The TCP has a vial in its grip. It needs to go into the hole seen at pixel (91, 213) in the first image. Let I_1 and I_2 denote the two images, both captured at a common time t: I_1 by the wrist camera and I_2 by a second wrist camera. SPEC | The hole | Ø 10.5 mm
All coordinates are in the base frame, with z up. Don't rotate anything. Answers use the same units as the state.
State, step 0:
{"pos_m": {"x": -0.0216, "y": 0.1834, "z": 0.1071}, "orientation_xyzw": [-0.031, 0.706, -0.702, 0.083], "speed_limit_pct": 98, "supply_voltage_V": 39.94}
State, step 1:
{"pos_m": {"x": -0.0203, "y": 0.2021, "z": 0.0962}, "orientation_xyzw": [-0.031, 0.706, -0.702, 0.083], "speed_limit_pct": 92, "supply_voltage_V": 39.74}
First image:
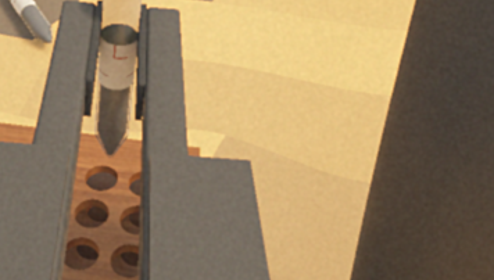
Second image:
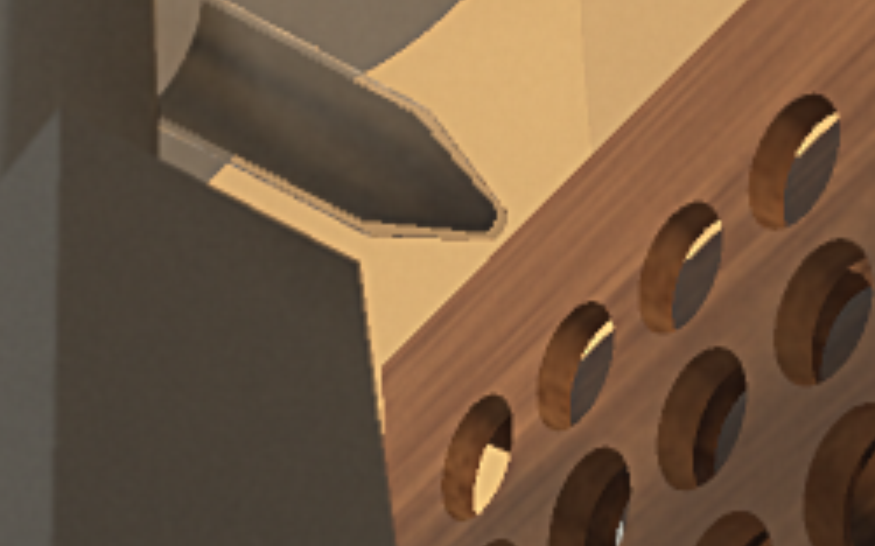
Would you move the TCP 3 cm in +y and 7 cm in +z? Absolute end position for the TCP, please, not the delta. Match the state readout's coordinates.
{"x": -0.0203, "y": 0.2321, "z": 0.1662}
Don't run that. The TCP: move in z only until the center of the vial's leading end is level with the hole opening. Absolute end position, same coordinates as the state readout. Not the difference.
{"x": -0.0203, "y": 0.2021, "z": 0.0760}
